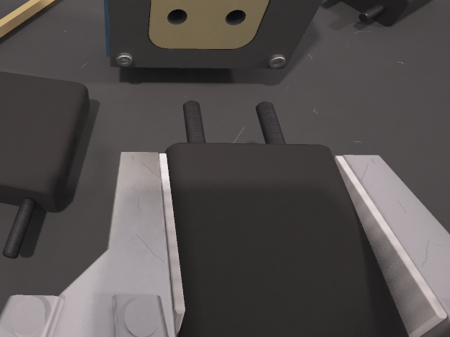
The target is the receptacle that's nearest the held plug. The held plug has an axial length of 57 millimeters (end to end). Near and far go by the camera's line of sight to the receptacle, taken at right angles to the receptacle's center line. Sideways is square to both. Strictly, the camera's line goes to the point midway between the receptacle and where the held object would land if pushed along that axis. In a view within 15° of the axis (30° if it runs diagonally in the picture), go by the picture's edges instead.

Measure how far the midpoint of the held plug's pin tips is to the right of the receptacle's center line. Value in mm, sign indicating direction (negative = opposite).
0
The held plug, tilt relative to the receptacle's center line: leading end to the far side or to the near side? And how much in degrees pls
0°
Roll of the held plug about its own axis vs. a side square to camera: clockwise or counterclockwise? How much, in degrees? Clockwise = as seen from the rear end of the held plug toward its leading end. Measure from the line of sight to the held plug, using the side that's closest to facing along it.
clockwise, 20°
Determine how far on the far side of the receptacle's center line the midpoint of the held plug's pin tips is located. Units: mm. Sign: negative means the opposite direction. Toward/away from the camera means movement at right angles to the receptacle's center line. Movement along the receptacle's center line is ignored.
0
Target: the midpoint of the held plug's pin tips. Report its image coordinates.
(227, 104)
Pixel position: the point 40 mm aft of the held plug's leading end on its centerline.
(266, 277)
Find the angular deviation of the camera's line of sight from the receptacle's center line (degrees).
41°
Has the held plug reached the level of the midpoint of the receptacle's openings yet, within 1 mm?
no
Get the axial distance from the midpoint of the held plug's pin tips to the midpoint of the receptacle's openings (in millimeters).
35 mm
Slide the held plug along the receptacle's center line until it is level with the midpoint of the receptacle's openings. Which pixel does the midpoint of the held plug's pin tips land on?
(207, 17)
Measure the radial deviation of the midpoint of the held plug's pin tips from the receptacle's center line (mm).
0 mm
